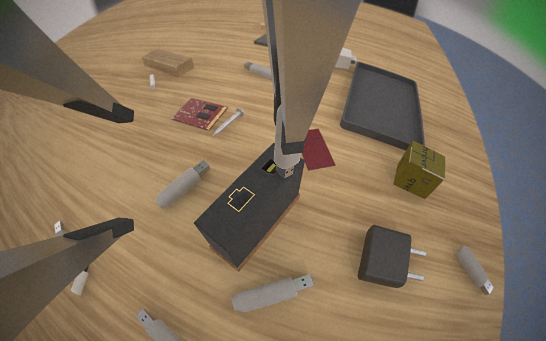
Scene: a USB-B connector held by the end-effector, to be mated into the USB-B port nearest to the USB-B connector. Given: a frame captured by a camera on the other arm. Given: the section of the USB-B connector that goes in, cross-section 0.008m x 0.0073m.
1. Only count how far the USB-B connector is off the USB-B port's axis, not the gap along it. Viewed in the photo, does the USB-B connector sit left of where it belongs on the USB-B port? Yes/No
No
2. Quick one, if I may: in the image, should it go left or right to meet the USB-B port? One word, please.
left
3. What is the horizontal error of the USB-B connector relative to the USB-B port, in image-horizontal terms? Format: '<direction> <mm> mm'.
right 7.9 mm
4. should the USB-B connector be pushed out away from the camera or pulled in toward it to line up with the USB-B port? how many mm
pushed out away from the camera, 3.4 mm
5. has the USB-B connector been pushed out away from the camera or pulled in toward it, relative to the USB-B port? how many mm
pulled in toward the camera, 3.4 mm
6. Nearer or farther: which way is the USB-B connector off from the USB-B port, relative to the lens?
Nearer
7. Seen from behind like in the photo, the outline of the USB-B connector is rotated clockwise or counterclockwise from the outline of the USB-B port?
clockwise
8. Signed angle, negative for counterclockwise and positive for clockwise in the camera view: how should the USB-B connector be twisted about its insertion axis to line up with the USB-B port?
-21°
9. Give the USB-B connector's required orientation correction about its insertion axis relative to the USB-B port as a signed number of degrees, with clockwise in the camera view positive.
-21°
